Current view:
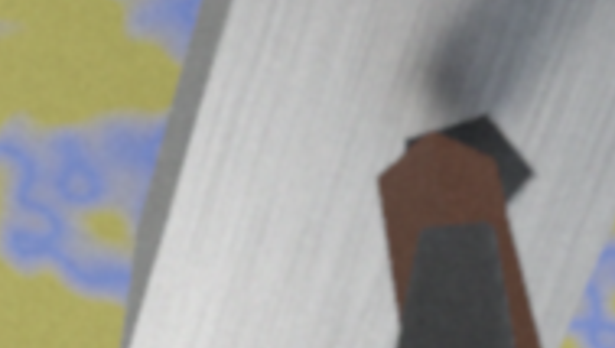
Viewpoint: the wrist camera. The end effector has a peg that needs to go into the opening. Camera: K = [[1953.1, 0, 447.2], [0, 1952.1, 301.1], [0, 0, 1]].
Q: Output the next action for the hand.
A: Swing the peg's back end 3° to the left, pivoting on its tip. Turn it 24° clockwise, as seen from its back end. Move the peg 2.0 mm to the right and 2.6 mm away from the viewer. Then slide it straight in.

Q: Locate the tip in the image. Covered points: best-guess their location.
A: (436, 183)

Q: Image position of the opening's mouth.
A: (464, 175)

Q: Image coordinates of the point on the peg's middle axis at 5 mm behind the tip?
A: (444, 222)

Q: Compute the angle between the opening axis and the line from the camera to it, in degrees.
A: 30

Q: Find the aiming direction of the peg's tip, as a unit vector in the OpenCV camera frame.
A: [-0.11, -0.56, 0.82]

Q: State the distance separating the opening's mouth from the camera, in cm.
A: 14.0 cm

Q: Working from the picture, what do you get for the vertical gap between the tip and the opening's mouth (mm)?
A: 5.1

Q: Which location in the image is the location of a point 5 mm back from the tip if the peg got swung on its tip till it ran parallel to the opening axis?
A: (440, 221)

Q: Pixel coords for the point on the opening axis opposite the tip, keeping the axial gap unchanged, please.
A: (469, 212)

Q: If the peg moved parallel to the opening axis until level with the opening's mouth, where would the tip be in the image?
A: (432, 147)
